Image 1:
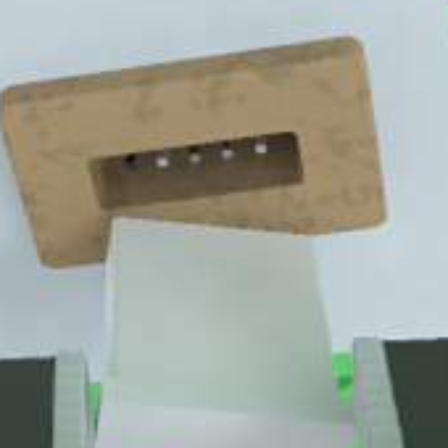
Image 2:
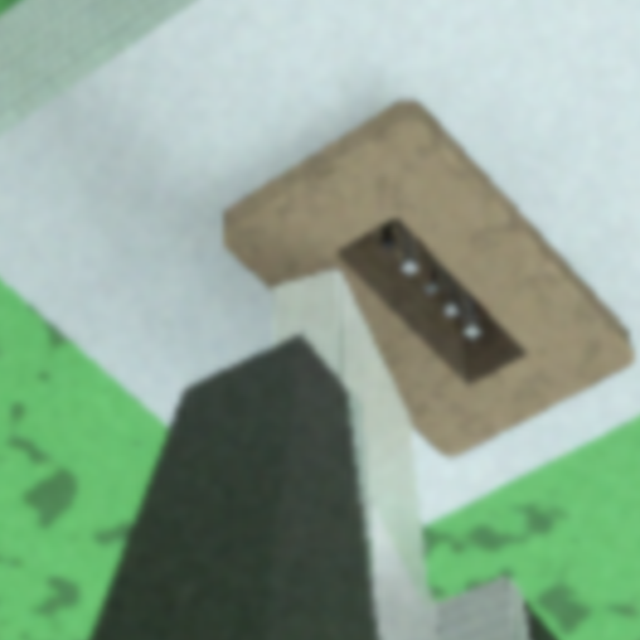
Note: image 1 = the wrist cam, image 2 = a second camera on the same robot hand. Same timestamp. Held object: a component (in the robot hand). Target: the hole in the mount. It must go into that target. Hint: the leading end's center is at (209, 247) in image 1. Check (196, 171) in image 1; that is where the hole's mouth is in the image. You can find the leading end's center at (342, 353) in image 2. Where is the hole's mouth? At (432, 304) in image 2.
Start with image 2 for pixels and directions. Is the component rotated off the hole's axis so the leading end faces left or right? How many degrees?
0°
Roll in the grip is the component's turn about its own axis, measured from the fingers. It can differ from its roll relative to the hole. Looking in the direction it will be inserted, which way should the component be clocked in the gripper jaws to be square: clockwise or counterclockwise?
Counterclockwise
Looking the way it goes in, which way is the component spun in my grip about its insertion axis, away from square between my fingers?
Clockwise
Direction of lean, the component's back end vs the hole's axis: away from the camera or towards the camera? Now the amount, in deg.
0°
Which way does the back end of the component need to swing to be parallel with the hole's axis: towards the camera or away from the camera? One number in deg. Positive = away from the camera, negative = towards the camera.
0
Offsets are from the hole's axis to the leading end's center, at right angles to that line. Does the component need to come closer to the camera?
Yes.
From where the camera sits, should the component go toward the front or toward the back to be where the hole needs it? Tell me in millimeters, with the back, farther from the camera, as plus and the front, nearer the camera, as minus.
-3.9 mm
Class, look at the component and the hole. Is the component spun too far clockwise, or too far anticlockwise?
clockwise
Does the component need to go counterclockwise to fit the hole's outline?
Yes
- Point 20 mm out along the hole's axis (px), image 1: (211, 389)
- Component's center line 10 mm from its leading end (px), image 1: (217, 349)
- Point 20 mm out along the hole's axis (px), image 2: (464, 544)
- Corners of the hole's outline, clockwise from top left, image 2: (333, 252), (395, 215), (529, 353), (467, 387)
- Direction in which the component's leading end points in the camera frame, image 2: [0.04, -0.49, 0.87]
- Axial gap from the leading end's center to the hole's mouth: 0.1 mm
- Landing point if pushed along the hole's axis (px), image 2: (342, 352)
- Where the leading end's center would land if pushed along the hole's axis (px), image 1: (209, 246)
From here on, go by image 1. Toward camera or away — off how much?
7.6 mm away from the camera.
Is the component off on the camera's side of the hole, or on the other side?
the other side
